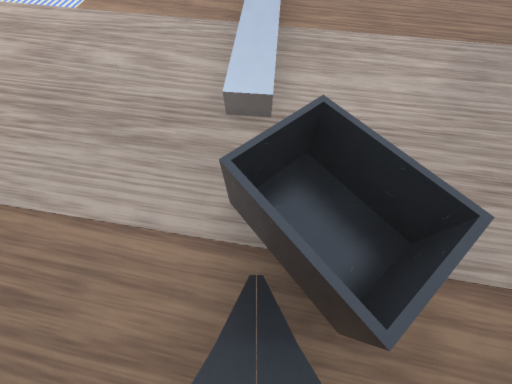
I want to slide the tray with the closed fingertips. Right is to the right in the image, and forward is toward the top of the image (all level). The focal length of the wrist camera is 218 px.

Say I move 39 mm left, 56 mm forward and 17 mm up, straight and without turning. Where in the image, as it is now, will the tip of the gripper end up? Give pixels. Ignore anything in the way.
[186, 166]

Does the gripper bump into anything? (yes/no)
no

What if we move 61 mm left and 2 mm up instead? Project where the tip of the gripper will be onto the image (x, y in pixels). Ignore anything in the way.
[134, 277]

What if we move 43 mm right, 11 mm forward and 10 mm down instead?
[330, 259]

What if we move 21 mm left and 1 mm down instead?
[214, 278]

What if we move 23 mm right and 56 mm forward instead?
[293, 182]
